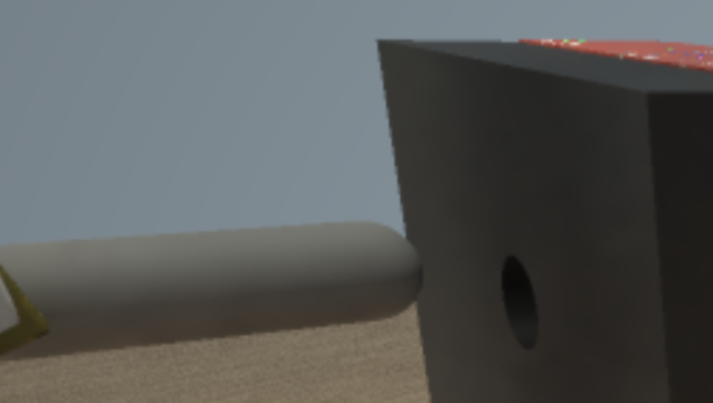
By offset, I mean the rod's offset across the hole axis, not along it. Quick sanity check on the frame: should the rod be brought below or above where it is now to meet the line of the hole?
Below
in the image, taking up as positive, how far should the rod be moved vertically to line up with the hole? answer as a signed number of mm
-7.1 mm
